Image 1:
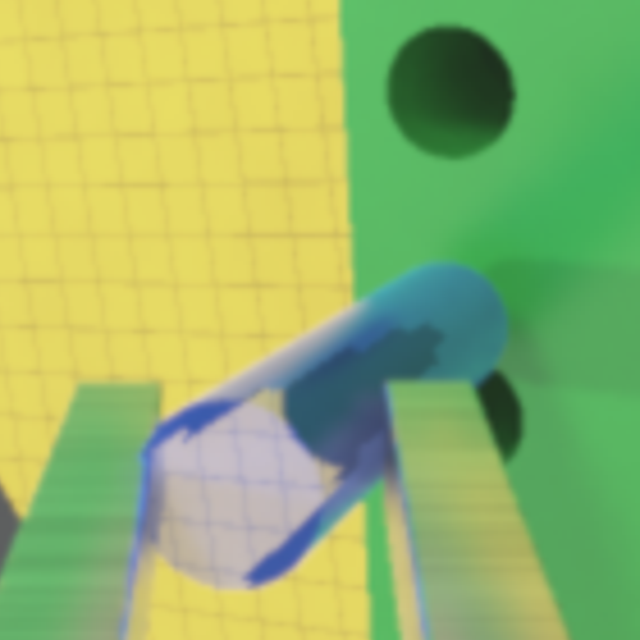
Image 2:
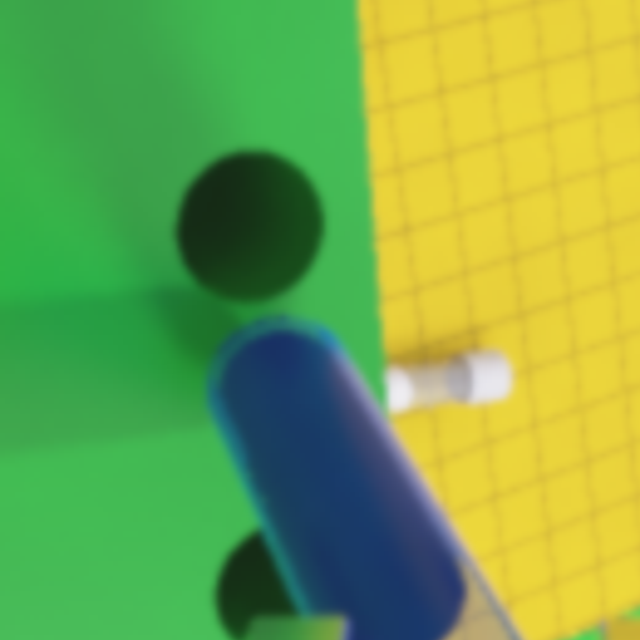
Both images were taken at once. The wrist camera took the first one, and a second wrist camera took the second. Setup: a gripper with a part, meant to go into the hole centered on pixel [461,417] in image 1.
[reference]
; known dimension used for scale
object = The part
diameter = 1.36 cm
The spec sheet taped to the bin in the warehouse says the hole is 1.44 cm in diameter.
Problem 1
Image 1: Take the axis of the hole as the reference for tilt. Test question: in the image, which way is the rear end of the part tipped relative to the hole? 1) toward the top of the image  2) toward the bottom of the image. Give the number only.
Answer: 1
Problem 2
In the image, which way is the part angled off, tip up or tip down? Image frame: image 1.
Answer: Tip down
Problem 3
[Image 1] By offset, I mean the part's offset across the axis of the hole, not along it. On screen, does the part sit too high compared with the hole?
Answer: Yes
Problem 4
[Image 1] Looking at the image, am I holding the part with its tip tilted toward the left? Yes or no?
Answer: Yes
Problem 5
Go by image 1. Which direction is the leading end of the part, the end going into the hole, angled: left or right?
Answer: left
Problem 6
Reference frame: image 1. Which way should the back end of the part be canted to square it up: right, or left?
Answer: It should be canted left.
